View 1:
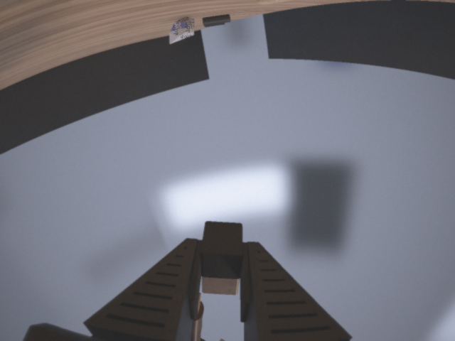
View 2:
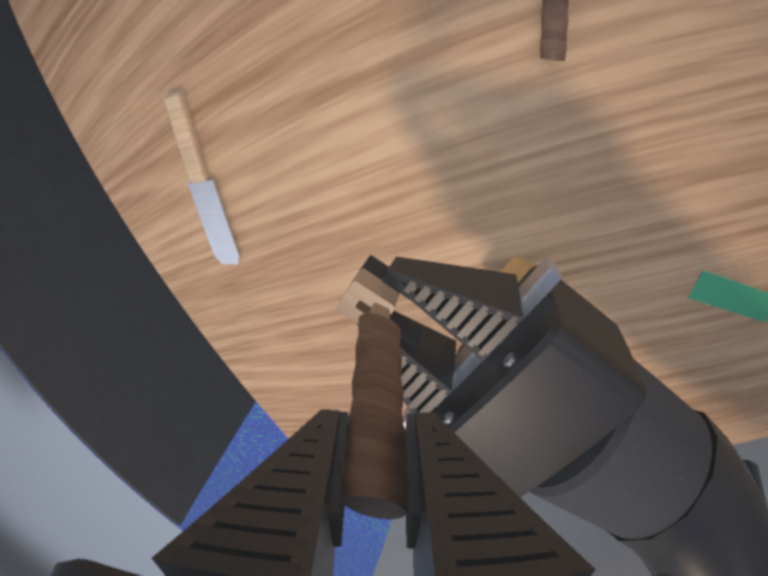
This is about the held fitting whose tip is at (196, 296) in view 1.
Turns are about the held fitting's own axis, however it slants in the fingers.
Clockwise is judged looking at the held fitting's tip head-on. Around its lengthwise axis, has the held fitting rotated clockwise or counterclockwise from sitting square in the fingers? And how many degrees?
26 degrees counterclockwise
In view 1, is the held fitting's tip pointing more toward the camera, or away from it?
Toward
